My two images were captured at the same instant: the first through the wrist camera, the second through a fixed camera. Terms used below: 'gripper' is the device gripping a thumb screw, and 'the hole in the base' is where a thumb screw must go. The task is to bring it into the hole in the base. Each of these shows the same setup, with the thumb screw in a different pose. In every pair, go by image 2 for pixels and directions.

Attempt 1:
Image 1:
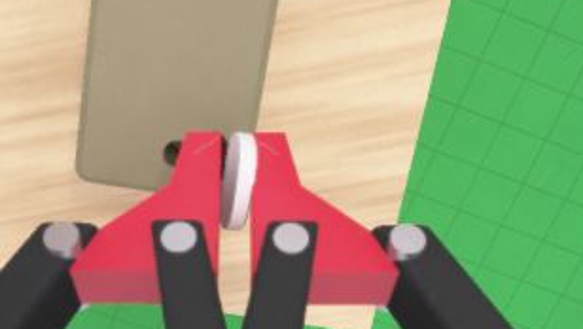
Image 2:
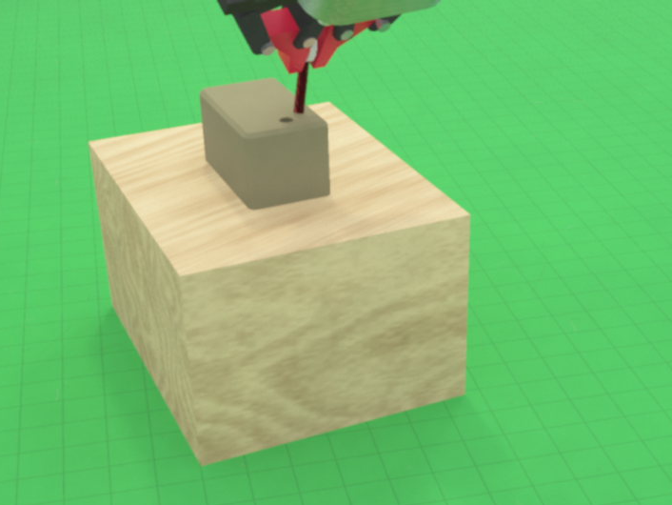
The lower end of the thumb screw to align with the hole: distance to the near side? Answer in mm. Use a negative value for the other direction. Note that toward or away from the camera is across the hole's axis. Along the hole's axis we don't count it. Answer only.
5.3

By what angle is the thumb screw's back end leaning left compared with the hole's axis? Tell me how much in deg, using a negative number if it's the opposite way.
-9
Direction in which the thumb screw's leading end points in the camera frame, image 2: [-0.14, 0.90, 0.41]

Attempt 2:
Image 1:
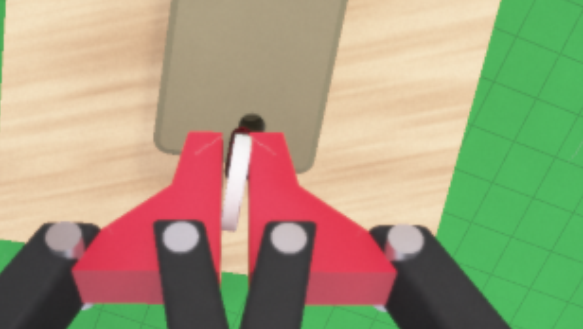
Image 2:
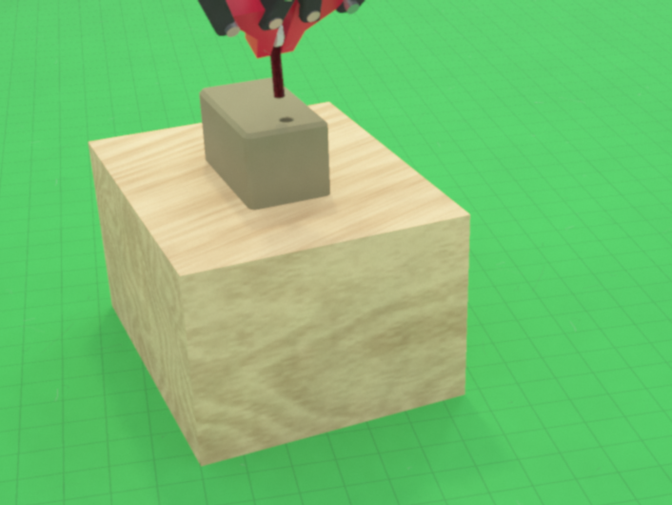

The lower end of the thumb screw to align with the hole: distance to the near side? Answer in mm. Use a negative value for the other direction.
-0.4

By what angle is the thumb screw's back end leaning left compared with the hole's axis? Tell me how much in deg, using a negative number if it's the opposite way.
2
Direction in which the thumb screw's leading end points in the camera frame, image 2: [0.04, 0.84, 0.54]

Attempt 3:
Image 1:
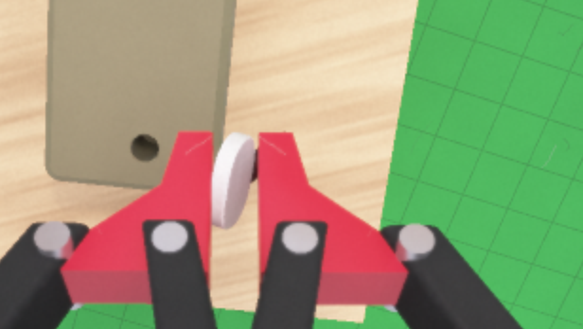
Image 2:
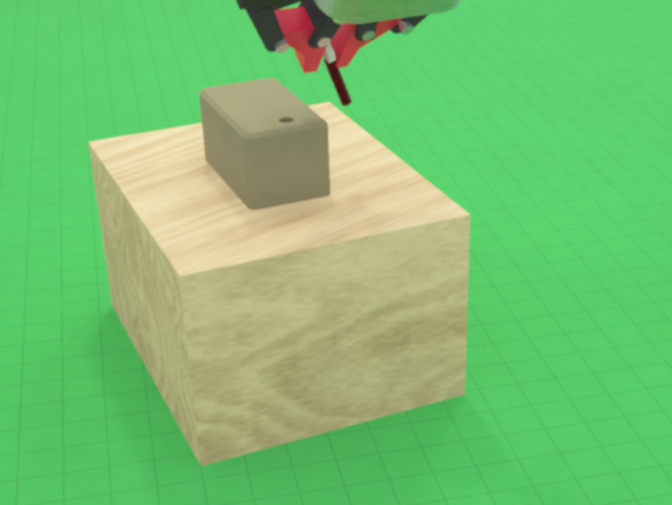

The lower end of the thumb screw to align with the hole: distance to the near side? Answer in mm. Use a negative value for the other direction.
12.6

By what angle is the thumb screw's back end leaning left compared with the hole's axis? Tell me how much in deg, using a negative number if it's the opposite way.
19
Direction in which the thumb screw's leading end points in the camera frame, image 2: [0.31, 0.70, 0.64]

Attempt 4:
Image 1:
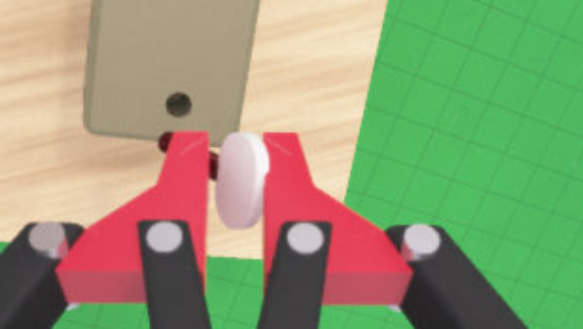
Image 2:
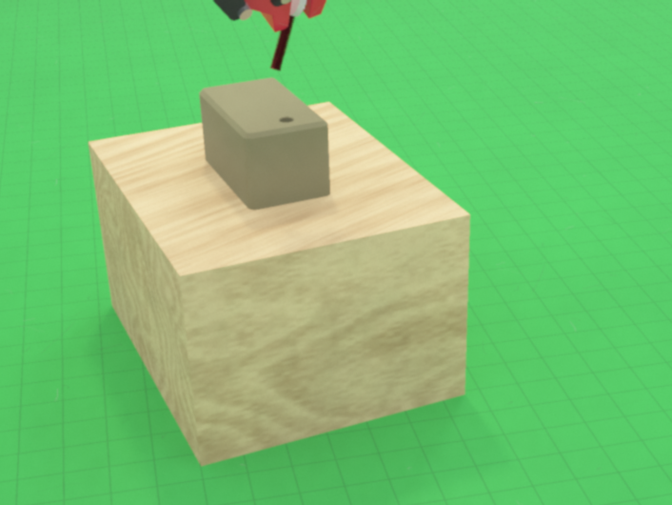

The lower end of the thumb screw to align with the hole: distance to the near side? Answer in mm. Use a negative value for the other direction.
-3.2

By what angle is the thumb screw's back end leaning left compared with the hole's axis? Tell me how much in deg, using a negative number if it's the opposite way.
-19
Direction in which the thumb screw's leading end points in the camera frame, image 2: [-0.30, 0.91, 0.30]

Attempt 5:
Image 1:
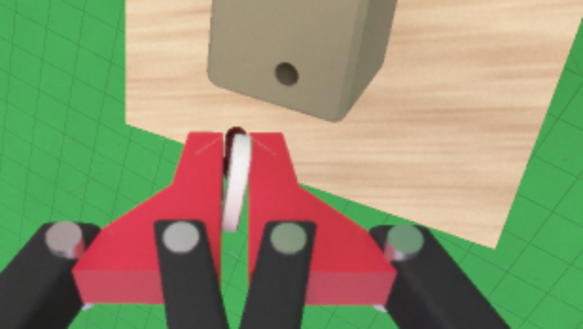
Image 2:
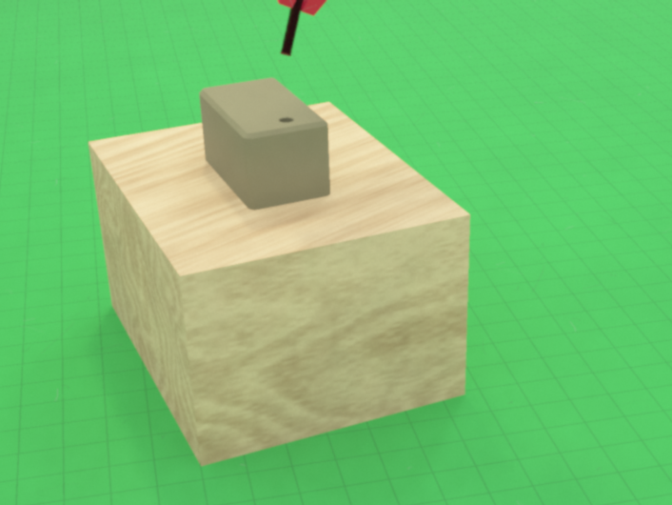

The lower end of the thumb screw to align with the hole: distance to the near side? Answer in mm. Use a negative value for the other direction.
-1.6

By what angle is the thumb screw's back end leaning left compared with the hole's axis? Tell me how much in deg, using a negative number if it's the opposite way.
-16
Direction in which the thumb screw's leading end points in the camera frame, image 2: [-0.23, 0.97, 0.10]

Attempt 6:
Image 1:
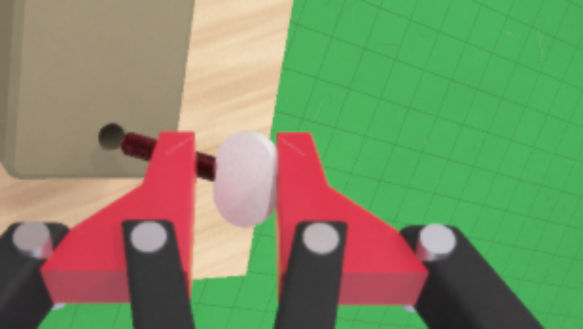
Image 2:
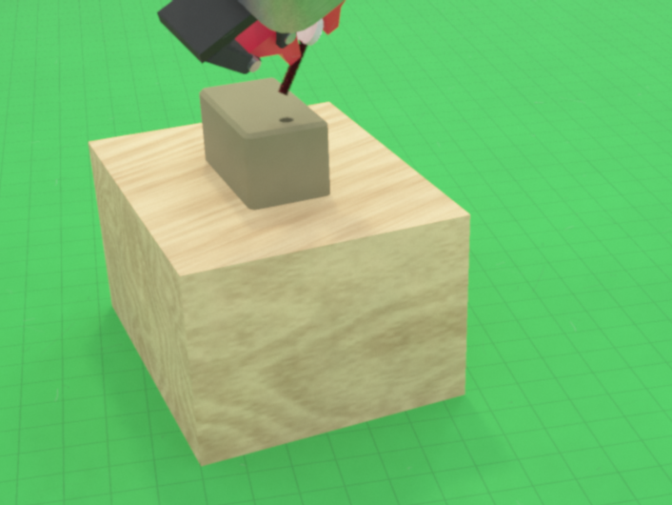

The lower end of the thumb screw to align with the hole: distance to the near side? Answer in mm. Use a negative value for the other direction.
1.6

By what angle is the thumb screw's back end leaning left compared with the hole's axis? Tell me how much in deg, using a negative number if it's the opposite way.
-26
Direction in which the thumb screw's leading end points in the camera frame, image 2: [-0.41, 0.88, 0.24]
